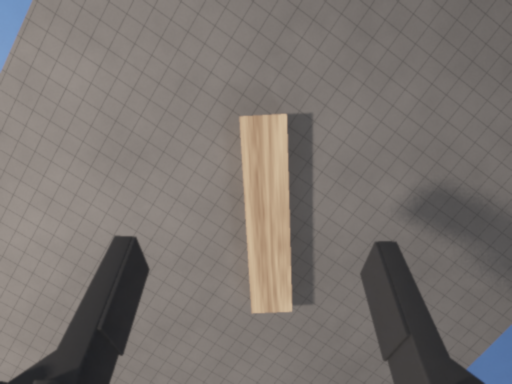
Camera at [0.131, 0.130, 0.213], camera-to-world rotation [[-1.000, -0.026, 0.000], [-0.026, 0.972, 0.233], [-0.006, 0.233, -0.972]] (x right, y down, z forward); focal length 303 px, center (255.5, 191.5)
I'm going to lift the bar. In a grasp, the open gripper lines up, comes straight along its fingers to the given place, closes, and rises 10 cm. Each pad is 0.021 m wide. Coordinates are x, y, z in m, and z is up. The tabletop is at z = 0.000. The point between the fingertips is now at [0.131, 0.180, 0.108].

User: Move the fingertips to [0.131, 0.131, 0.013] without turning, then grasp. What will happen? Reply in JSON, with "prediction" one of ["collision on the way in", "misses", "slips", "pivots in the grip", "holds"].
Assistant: {"prediction": "holds"}
